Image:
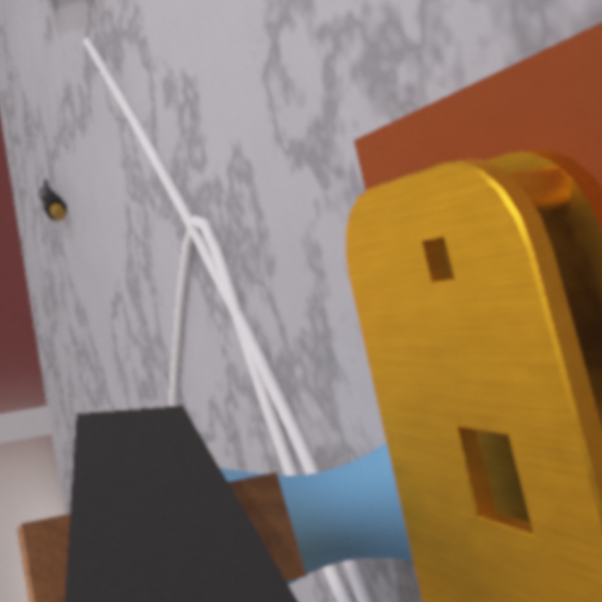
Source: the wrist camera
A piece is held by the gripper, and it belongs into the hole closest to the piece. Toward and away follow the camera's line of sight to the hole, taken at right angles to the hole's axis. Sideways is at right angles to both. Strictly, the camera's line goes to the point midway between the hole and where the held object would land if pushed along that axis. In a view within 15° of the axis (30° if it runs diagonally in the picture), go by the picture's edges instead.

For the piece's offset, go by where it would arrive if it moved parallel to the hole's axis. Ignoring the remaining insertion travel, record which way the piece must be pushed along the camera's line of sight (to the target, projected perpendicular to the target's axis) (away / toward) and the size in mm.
Away, 3 mm
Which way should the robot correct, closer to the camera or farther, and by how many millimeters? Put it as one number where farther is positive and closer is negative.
+3 mm
